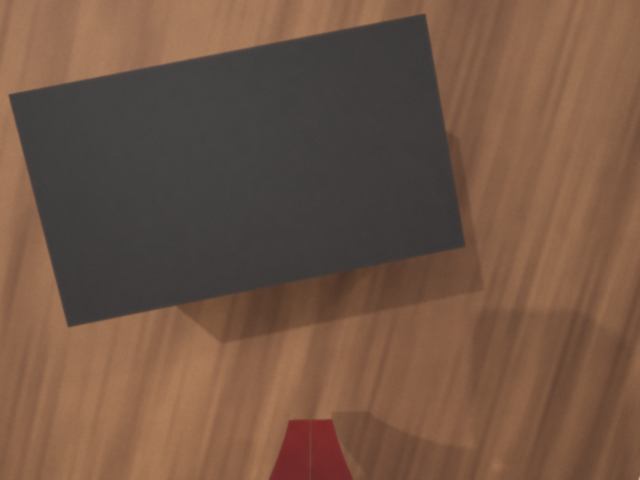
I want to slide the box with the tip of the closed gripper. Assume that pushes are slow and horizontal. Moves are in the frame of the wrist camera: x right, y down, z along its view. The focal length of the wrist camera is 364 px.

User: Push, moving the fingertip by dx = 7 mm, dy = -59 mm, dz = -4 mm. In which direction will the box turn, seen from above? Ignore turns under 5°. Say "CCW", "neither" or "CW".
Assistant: CCW
